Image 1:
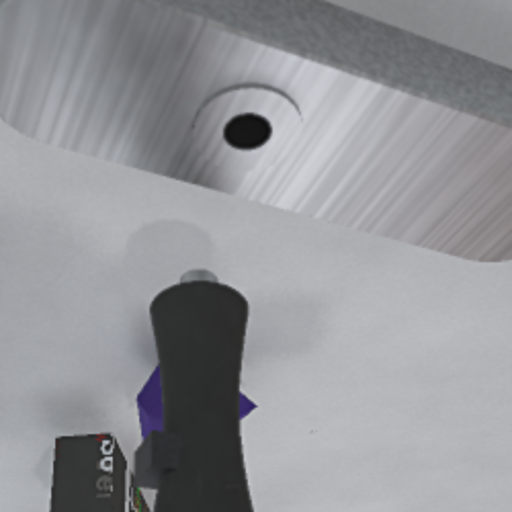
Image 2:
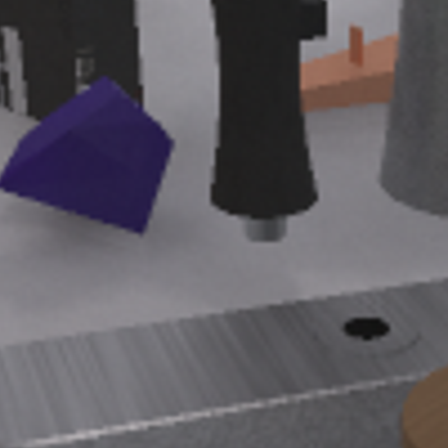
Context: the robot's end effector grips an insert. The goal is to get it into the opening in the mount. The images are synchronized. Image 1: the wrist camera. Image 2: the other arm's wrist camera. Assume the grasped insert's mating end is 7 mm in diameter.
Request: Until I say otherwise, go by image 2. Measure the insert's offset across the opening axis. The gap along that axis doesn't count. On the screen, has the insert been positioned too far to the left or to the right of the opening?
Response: It has been positioned too far to the left.
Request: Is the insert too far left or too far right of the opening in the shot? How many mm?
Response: Left, 15.6 mm
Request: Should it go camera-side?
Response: Yes.
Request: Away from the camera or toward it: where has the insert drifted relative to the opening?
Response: Away from it
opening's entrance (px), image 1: (247, 132)
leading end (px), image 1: (198, 280)
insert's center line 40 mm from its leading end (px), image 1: (202, 484)
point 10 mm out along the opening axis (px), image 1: (250, 181)
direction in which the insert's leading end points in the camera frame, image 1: [-0.01, -0.85, 0.53]
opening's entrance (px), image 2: (366, 328)
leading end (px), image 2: (265, 234)
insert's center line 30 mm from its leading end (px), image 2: (259, 61)
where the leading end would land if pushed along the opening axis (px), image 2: (266, 244)
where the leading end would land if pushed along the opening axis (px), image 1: (198, 272)
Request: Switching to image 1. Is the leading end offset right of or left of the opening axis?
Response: left
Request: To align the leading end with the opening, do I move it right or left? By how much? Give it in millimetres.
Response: right, 8.9 mm
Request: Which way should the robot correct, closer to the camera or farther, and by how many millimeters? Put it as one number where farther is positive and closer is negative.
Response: -32.9 mm
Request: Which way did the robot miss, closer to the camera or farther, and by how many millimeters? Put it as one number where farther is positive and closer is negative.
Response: +32.9 mm
